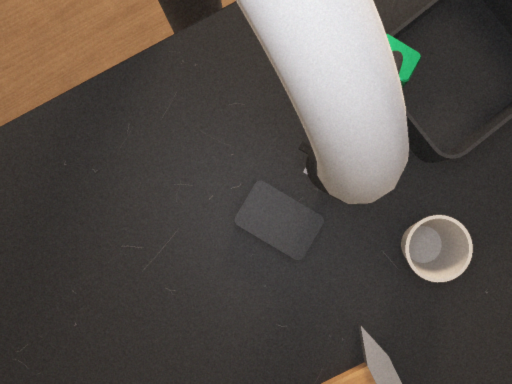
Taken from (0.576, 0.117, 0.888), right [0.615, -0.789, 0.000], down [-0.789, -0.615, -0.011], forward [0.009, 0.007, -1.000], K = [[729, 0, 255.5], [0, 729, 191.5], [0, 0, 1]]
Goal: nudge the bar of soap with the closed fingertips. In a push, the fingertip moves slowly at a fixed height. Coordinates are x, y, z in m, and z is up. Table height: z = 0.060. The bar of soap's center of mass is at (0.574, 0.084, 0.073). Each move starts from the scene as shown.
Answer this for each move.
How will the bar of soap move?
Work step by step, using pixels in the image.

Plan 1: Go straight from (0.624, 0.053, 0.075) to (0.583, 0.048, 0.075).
Center of mass: (278, 220)
Path: (327, 201) to (308, 233)
Looking along the push, its line passes 0.036 m left of the center of mass.
Pushing on the left turns it clockwise.
Answer: It slides, and turns clockwise by about 25° (seen from above).

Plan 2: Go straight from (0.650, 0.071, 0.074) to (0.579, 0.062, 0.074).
Center of mass: (278, 220)
Path: (329, 173) to (297, 228)
Looking along the push, its line passes 0.022 m left of the center of mass.
Pushing on the left turns it clockwise.
Answer: It slides, and turns clockwise by about 25° (seen from above).

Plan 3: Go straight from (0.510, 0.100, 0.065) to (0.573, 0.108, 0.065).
Center of mass: (278, 220)
Path: (232, 256) to (261, 207)
Looking along the push, its line passes 0.024 m left of the center of mass.
Pushing on the left turns it clockwise.
Answer: It slides, and turns clockwise by about 30° (seen from above).

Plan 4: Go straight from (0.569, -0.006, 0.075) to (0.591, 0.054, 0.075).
Center of mass: (278, 220)
Path: (339, 273) to (308, 224)
Looking along the push, its line passes 0.025 m right of the center of mass.
Pushing on the right turns it counterclockwise.
Answer: It slides, and turns counterclockwise by about 10° (seen from above).

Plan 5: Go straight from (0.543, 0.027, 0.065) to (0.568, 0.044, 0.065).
Center of mass: (278, 220)
Path: (301, 272) to (302, 245)
Looking along the push, its line passes 0.029 m right of the center of mass.
Pushing on the right turns it counterclockwise.
Answer: It slides, and turns counterclockwise by about 15° (seen from above).

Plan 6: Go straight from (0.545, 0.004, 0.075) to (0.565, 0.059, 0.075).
Center of mass: (278, 220)
Path: (318, 285) to (291, 240)
The line of the push goes through the center of mass.
That leaves almost no lever to turn it.
Answer: It slides along with almost no turn.
